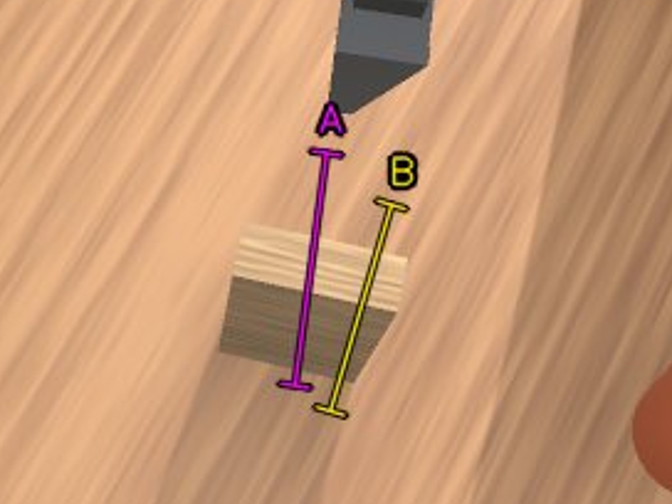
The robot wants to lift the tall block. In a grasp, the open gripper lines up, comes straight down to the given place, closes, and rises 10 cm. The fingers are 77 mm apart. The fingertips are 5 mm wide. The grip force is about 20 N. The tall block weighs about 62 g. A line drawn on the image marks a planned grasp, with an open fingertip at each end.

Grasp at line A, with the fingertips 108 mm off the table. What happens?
The fingers miss it, and close on air.
